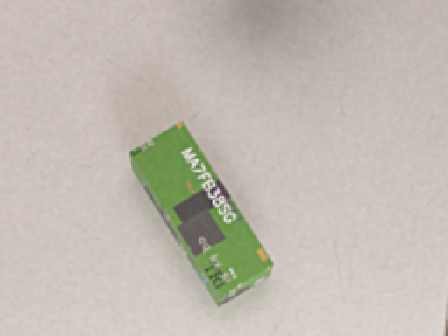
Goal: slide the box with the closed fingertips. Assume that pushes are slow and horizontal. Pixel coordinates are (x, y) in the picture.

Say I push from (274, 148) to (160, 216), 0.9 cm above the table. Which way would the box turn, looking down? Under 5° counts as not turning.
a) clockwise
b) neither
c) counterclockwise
c
